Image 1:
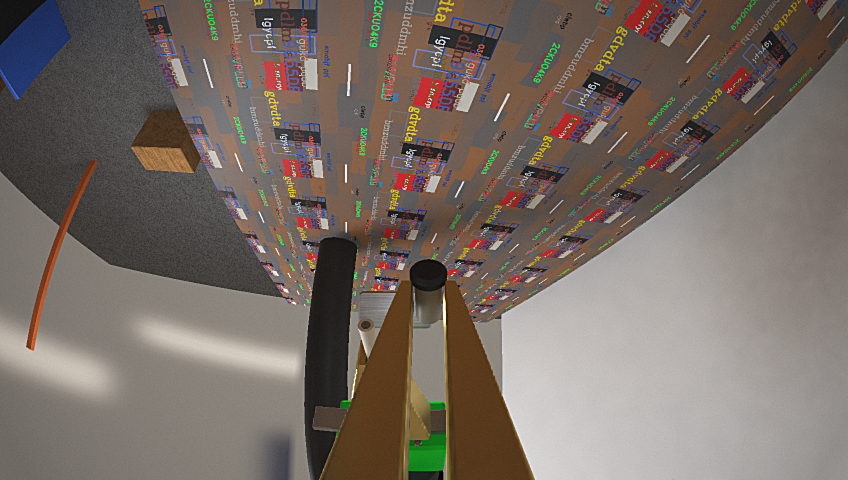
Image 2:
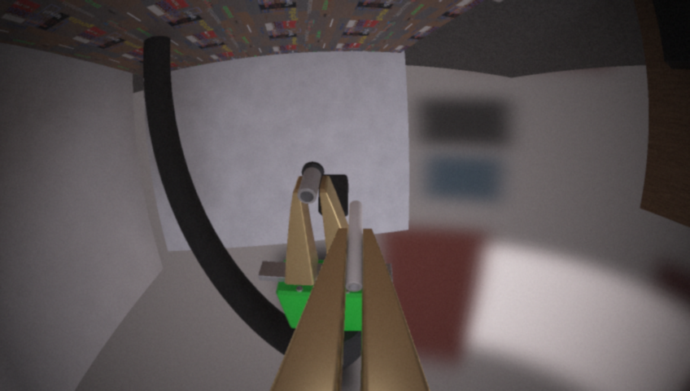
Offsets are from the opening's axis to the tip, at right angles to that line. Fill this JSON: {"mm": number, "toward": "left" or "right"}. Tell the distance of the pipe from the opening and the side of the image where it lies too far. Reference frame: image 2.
{"mm": 25, "toward": "right"}

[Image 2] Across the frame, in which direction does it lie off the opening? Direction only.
right
